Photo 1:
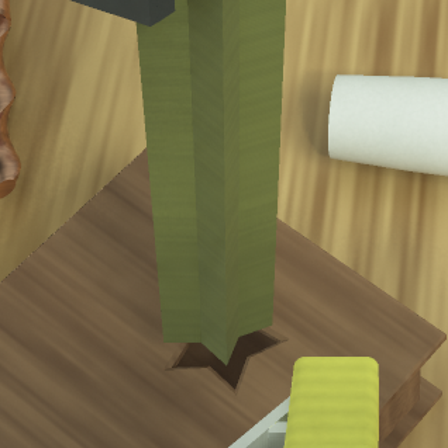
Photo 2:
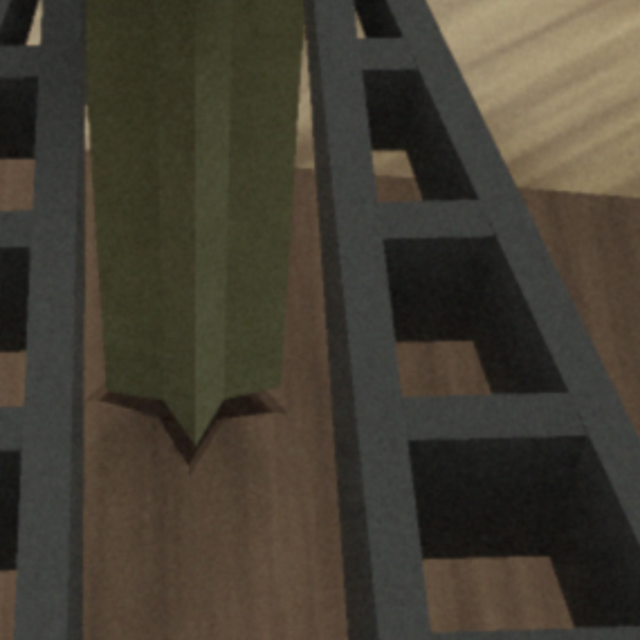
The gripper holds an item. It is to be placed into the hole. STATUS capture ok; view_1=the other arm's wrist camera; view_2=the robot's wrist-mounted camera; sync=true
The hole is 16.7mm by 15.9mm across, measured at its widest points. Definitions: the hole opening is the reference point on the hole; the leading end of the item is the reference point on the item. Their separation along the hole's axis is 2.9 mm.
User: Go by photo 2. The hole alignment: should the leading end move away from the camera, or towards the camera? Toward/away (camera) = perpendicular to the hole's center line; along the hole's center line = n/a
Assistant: away
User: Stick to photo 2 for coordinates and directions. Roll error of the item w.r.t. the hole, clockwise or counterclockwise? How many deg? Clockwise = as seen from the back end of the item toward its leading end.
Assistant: 0 degrees
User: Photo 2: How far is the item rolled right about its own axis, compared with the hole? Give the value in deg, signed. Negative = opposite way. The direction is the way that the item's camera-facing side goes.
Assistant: 0
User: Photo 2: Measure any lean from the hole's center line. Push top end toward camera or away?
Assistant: away
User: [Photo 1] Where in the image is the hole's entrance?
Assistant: (222, 336)
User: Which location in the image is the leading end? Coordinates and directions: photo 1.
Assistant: (215, 324)
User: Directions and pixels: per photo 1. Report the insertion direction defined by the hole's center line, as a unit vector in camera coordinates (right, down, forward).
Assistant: [0.00, 0.42, 0.91]
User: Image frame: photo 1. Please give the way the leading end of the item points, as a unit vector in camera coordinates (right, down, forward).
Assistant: [-0.11, 0.54, 0.83]
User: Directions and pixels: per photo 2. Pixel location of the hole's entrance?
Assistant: (187, 377)
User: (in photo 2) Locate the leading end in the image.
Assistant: (192, 369)
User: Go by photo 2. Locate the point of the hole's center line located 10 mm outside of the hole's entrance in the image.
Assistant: (207, 321)
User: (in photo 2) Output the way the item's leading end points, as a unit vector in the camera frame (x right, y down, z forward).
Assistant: [-0.01, 0.65, 0.76]
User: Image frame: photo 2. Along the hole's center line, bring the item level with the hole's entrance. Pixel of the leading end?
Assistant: (187, 385)
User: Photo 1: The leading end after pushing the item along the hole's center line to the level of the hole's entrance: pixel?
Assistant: (217, 333)
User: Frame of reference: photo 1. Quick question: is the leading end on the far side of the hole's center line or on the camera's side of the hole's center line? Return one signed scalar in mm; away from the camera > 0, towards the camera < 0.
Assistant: +0.7
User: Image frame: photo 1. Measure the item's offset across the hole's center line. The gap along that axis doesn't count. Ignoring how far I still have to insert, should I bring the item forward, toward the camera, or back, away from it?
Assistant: I should bring it forward.
